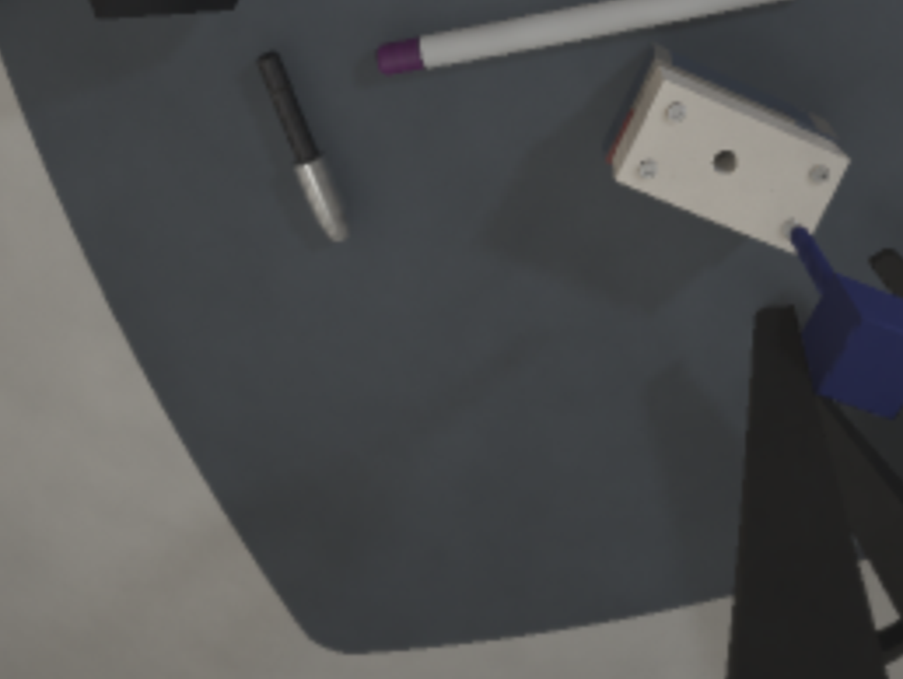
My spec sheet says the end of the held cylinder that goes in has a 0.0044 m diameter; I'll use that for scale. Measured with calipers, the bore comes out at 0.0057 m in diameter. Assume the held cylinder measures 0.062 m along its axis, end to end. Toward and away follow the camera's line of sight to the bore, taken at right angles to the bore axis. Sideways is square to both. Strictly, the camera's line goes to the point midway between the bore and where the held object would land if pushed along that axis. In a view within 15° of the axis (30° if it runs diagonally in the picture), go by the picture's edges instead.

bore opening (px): (725, 162)
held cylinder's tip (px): (799, 235)
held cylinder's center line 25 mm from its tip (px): (825, 280)
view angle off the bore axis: 19°
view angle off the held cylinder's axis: 23°
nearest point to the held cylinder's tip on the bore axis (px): (743, 197)
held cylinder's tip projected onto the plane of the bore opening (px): (775, 198)
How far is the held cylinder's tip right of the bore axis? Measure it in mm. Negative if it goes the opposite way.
5.8
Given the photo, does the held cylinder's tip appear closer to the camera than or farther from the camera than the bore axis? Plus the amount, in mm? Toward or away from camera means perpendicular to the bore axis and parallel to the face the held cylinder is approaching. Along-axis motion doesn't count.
13.9 mm farther
